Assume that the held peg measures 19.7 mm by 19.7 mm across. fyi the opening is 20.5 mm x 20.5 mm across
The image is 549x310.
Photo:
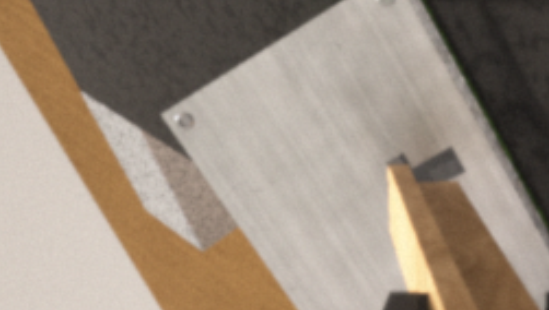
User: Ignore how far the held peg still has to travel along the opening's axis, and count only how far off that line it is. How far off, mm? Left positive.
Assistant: 1.4 mm

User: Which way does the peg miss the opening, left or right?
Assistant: left

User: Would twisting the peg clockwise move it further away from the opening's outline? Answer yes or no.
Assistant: Yes

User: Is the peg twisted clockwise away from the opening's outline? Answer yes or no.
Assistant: Yes

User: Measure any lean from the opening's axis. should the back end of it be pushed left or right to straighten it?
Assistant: left

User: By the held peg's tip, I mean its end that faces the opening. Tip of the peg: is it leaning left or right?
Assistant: Left.
